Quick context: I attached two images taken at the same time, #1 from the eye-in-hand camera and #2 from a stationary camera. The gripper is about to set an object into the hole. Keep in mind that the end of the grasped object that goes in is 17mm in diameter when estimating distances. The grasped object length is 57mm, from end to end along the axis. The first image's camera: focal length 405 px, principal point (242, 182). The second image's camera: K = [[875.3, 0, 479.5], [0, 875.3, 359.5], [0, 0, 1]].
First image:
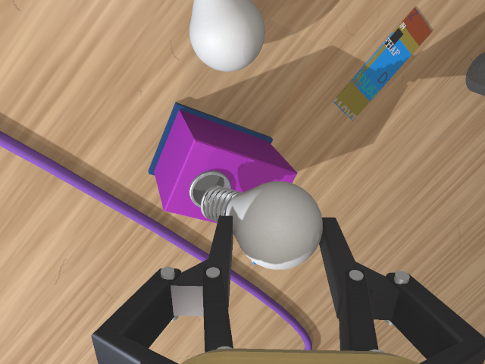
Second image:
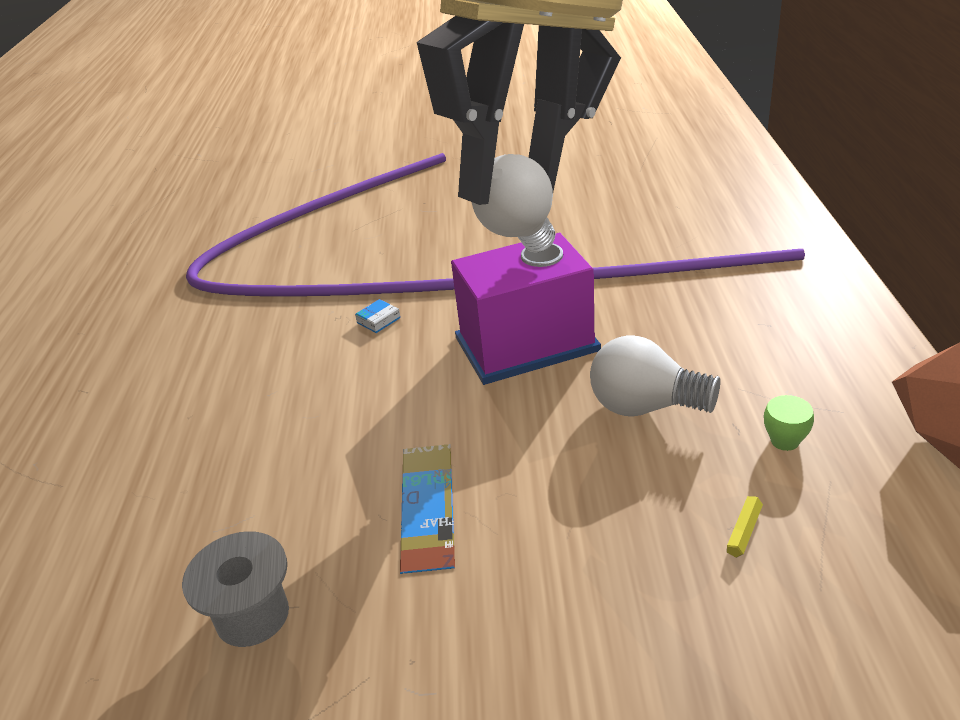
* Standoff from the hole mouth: 7.1 mm
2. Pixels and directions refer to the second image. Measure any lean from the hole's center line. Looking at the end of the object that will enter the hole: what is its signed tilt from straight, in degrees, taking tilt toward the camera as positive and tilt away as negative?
-29°
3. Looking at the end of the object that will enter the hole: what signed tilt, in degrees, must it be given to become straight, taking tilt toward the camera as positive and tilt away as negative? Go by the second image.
29°
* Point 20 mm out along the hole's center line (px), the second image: (539, 215)
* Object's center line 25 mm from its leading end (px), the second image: (522, 211)
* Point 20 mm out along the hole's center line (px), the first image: (221, 212)
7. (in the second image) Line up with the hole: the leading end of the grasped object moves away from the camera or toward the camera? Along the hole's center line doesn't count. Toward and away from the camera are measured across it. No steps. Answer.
Toward
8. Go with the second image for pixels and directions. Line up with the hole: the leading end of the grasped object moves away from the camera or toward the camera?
Toward
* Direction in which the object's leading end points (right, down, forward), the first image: [-0.76, -0.22, 0.62]
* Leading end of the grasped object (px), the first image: (212, 201)
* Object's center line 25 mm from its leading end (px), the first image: (253, 216)
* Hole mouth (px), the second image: (541, 252)
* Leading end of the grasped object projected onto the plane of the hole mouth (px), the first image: (209, 194)
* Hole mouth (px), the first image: (210, 191)
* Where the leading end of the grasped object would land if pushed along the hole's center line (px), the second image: (540, 250)
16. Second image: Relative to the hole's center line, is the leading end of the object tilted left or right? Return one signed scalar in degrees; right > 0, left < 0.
17
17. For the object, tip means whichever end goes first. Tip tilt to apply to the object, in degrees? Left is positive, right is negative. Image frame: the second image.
+17°
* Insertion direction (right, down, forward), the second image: [0.09, 0.79, 0.60]
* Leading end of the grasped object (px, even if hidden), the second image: (539, 238)
